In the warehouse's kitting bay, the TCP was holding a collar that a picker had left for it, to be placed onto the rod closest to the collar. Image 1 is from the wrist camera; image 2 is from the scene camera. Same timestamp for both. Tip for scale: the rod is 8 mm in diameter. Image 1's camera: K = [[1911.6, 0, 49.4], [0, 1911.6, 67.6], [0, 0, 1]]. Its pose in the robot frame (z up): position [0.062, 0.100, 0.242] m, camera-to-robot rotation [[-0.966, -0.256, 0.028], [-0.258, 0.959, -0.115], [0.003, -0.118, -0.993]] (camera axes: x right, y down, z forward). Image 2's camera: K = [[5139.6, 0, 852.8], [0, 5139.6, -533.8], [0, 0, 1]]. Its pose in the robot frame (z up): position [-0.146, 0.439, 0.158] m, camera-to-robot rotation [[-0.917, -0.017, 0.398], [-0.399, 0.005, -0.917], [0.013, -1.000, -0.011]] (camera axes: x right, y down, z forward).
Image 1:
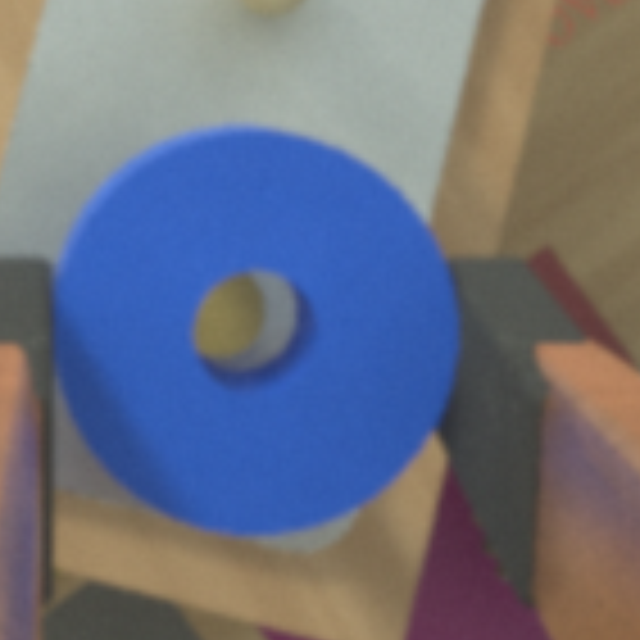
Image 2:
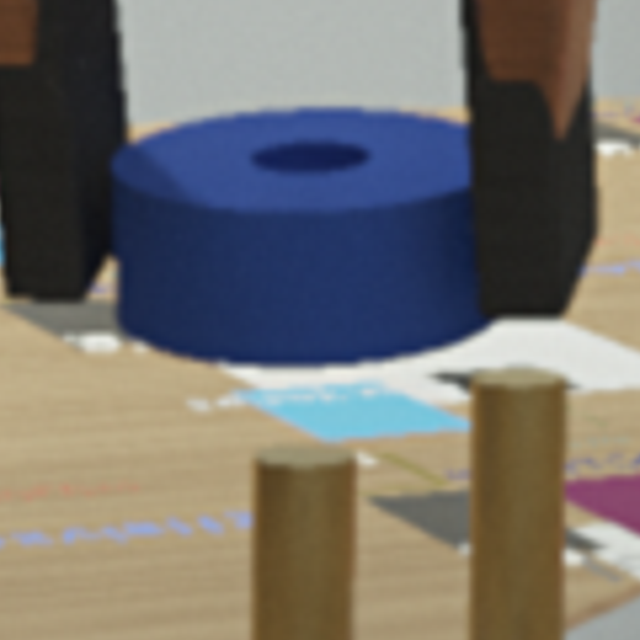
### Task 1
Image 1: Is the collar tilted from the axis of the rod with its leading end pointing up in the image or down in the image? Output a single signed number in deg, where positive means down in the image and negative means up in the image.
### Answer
-6.9
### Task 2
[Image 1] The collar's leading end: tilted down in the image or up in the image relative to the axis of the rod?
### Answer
up
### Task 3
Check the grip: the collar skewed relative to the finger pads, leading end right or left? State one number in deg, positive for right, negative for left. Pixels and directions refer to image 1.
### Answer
-0.3
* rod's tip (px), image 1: [219, 309]
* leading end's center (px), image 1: [238, 312]
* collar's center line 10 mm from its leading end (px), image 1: [252, 329]
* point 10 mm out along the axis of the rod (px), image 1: [230, 310]
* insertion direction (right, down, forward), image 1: [0.00, 0.12, 0.99]
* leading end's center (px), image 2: [312, 311]
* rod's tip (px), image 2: [304, 454]
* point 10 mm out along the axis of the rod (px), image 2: [306, 323]
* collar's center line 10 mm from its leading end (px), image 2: [310, 183]
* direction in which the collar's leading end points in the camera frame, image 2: [0.00, 0.99, 0.13]
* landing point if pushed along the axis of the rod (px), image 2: [311, 455]
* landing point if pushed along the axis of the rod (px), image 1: [225, 310]
